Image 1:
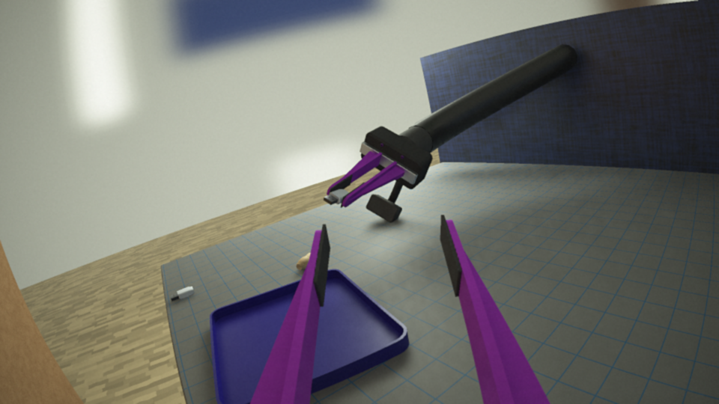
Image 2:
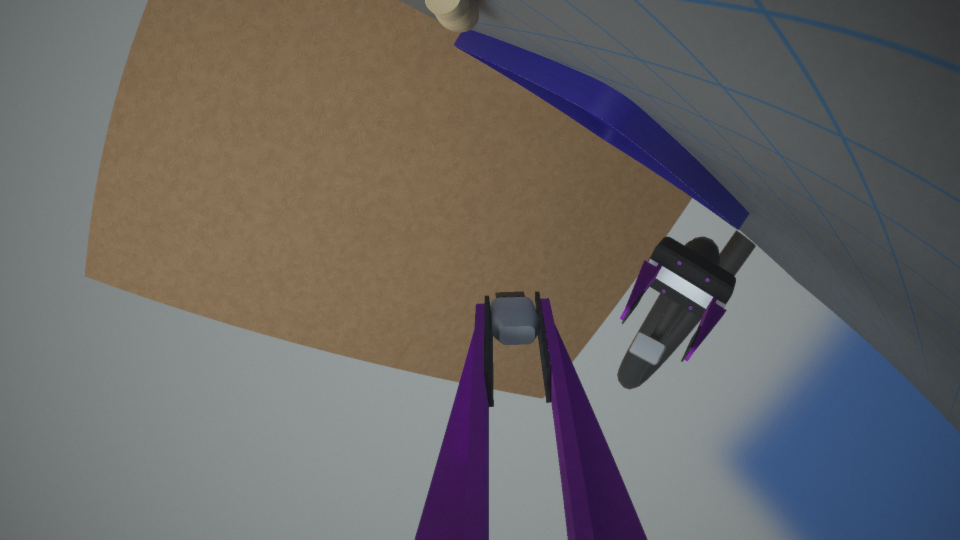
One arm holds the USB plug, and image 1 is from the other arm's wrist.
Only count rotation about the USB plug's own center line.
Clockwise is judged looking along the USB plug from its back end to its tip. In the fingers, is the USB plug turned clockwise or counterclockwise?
clockwise

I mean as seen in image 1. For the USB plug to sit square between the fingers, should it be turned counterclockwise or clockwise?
clockwise

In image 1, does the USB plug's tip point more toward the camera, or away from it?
toward
